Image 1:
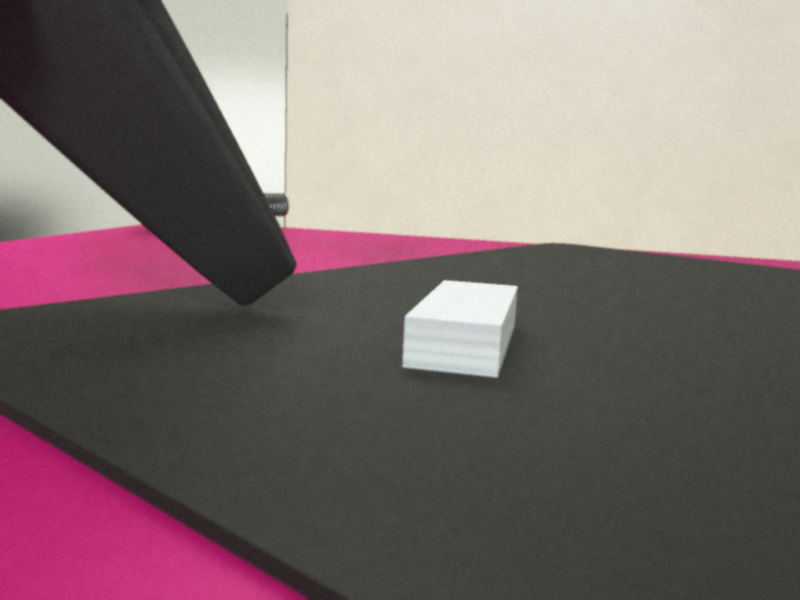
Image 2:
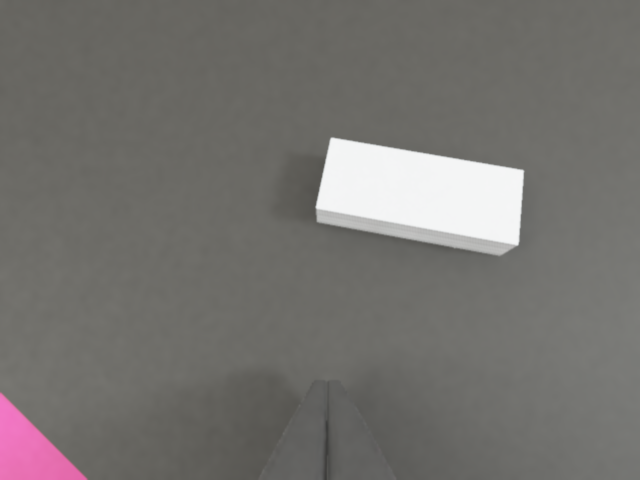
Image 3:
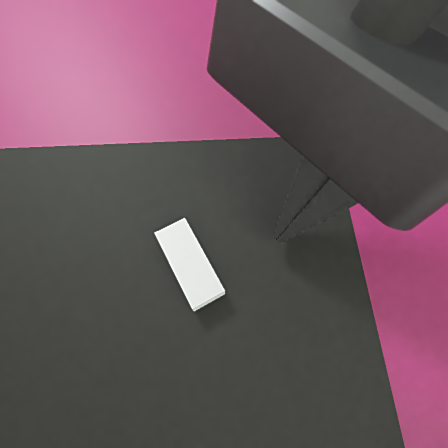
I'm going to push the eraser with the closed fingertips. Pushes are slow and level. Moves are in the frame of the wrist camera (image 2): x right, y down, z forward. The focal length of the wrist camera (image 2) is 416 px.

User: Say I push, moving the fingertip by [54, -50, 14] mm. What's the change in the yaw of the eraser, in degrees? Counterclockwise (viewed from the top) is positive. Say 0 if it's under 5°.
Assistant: 30

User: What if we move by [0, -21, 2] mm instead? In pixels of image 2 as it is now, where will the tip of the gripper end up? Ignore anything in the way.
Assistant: [326, 313]

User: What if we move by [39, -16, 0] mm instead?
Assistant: [498, 340]
